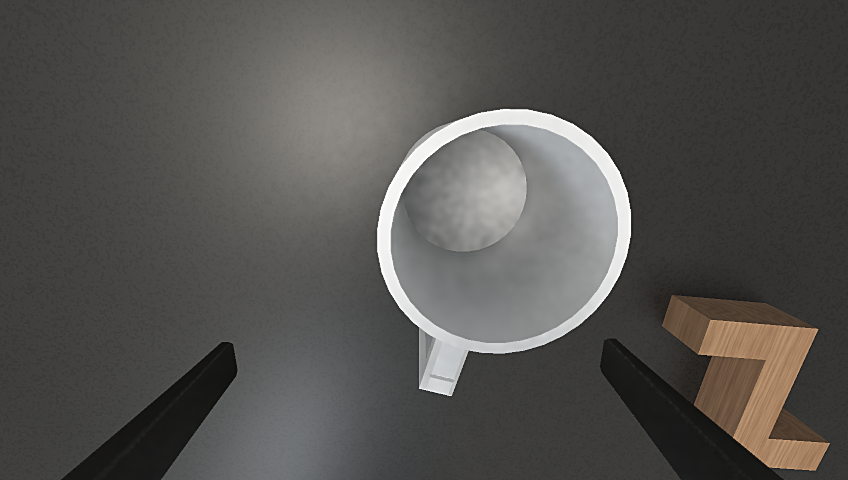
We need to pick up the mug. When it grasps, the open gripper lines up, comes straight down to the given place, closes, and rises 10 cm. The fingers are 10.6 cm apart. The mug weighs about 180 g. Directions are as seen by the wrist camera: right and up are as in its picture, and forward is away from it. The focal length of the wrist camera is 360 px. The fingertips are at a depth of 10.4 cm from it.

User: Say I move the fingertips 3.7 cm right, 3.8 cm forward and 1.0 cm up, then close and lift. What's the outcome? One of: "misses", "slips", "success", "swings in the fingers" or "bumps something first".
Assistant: success

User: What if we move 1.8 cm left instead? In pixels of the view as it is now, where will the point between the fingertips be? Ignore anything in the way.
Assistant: [358, 355]

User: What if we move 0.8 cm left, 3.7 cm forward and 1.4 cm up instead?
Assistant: [401, 288]

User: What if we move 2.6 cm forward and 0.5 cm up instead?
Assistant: [420, 318]

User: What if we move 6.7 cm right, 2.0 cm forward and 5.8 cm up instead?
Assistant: [614, 168]
